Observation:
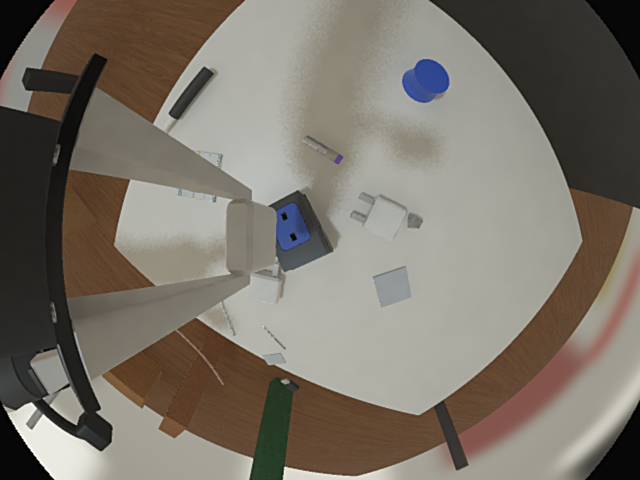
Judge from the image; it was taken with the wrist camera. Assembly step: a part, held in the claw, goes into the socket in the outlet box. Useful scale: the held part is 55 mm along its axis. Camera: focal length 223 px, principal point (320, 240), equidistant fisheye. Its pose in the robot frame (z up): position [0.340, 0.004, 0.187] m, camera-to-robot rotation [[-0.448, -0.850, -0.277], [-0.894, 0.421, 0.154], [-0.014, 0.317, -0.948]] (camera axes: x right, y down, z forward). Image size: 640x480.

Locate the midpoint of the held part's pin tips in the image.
(274, 237)

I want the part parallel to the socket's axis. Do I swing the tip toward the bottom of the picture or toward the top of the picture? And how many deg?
0°

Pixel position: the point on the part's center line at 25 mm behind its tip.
(260, 237)

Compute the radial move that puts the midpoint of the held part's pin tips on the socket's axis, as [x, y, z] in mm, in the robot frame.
[11.1, -0.6, -4.1]

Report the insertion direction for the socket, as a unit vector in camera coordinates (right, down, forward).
[0.17, 0.00, 0.99]

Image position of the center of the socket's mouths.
(288, 226)

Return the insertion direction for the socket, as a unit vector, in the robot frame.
[-0.35, 0.00, -0.94]

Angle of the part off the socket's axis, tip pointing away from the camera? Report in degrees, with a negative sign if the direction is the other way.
0

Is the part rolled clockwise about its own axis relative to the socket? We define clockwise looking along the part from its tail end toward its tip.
Yes

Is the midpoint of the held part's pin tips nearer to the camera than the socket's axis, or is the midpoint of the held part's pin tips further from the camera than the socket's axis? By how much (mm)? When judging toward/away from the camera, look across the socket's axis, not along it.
5.6 mm nearer

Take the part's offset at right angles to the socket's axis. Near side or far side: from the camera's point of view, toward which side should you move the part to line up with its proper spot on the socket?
Far side

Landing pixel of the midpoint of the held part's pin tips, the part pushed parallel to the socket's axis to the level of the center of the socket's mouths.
(293, 238)

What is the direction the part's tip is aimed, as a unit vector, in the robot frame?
[-0.35, 0.00, -0.94]
